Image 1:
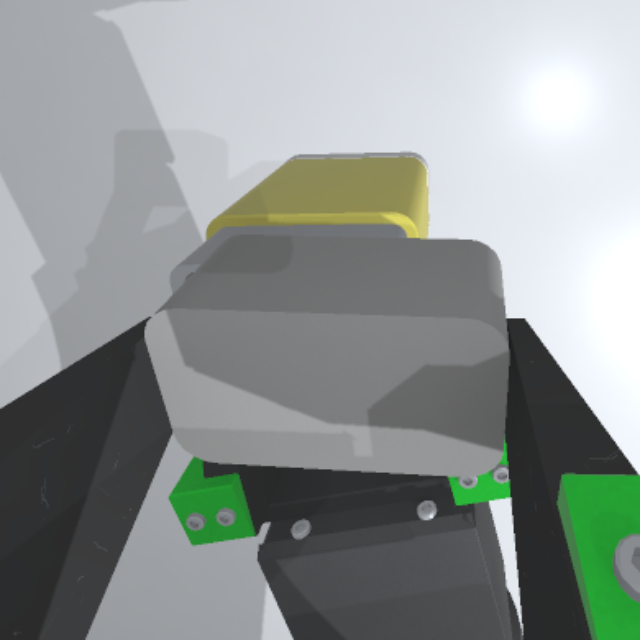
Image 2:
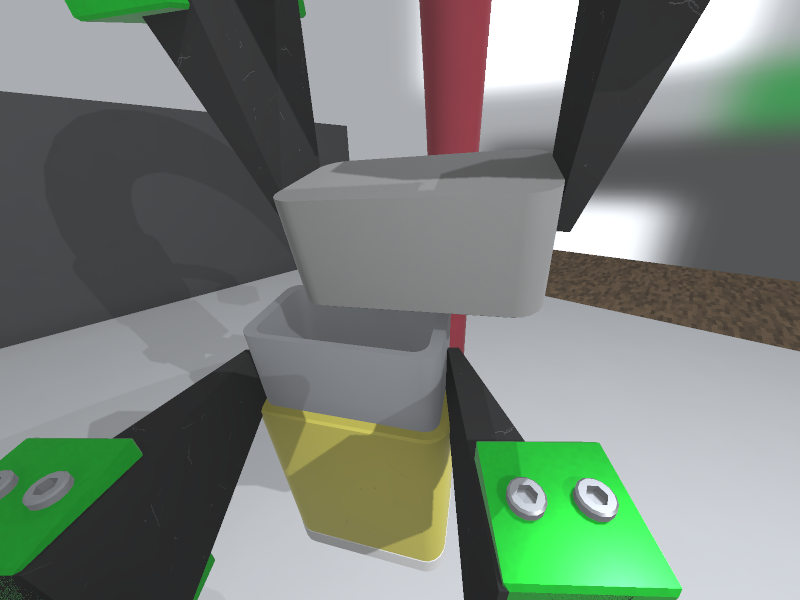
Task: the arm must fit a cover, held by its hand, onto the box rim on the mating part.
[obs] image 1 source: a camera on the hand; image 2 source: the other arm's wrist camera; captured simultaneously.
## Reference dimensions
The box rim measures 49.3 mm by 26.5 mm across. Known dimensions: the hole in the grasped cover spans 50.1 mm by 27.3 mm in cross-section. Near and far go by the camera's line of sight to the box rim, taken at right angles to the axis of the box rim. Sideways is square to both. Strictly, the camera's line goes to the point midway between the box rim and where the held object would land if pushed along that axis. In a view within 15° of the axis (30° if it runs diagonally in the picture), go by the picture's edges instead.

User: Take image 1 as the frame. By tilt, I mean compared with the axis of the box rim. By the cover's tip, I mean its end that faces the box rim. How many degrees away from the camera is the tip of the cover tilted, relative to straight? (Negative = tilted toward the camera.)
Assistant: -6°
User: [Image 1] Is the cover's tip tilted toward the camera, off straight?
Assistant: Yes.
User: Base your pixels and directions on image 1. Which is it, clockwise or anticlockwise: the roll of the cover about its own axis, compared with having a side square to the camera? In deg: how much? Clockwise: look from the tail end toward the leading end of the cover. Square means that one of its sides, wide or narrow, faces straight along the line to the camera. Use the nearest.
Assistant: 20° anticlockwise
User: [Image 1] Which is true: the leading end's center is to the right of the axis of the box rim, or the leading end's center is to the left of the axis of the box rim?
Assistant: right
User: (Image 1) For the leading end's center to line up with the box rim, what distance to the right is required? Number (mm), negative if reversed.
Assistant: -12
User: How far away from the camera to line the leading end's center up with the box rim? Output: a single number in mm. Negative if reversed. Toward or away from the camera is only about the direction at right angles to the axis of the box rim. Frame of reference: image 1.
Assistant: 15
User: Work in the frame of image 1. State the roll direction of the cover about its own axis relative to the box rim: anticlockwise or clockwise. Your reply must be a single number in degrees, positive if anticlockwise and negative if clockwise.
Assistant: -1
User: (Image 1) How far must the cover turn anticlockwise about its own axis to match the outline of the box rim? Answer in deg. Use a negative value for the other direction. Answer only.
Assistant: 1
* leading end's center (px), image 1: (359, 308)
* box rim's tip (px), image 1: (289, 319)
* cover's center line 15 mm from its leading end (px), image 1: (342, 358)
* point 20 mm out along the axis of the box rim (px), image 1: (258, 374)
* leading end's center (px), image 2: (423, 274)
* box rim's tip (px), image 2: (351, 314)
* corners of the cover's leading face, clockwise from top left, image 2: (347, 245), (534, 246), (546, 321), (297, 304)
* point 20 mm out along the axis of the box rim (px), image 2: (340, 240)
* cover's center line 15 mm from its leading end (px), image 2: (418, 216)
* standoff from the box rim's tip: 9 mm
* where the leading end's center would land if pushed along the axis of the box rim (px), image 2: (423, 305)
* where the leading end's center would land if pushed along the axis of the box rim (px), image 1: (366, 286)
